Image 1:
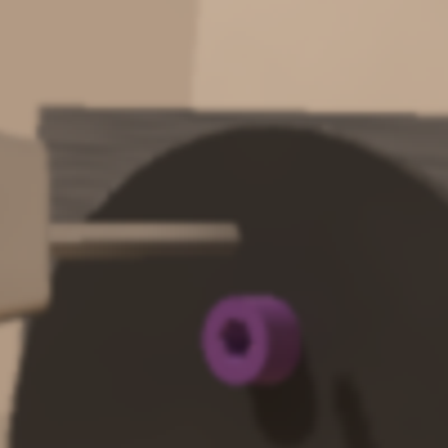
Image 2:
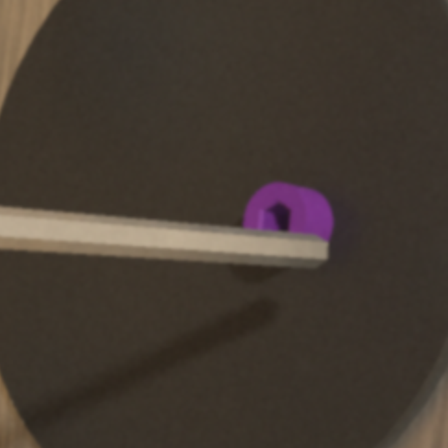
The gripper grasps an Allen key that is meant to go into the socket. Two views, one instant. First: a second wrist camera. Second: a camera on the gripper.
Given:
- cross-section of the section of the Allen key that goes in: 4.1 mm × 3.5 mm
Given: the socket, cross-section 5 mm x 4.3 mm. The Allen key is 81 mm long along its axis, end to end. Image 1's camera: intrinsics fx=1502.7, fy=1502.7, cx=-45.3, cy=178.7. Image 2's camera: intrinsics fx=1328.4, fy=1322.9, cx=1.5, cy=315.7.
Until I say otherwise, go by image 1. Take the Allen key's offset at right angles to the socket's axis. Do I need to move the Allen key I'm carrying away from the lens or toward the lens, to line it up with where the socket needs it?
I need to move it away from the lens.
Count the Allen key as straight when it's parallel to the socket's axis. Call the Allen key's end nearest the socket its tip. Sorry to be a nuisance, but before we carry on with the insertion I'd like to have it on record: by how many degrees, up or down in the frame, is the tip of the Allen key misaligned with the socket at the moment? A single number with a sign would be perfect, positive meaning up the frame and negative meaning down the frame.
+2°
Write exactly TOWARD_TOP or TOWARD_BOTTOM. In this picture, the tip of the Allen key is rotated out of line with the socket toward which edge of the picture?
TOWARD_TOP
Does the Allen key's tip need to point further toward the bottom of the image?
Yes
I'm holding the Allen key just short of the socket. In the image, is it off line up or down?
up
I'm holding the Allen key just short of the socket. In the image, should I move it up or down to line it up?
down
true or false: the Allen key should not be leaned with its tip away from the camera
true
